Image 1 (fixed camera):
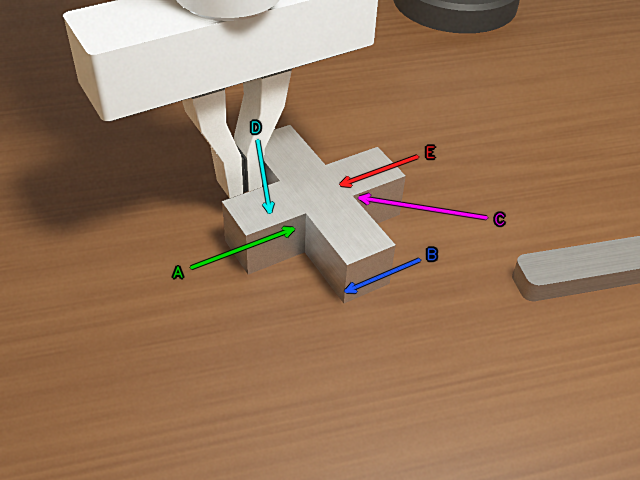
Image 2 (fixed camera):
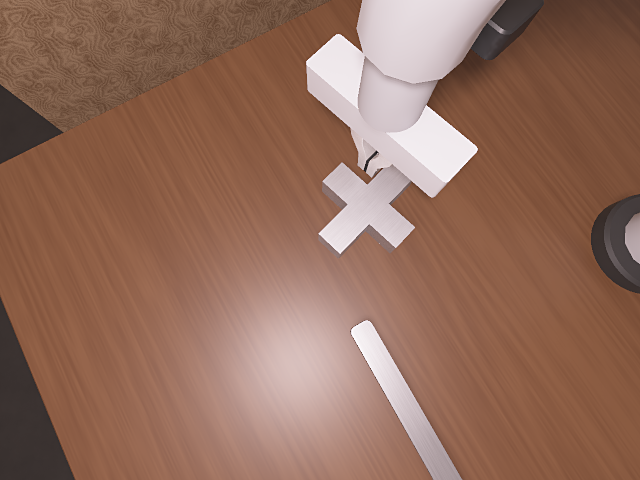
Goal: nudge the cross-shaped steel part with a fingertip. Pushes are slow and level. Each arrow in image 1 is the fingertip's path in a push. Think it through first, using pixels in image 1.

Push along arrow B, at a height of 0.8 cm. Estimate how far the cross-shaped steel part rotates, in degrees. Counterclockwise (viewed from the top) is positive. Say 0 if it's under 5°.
Center of mass: [315, 208]
Path: [418, 260] to [346, 290]
Looking along the push, its line passes 4.9 cm left of the center of mass.
Pushing on the left turns it clockwise.
Answer: -31
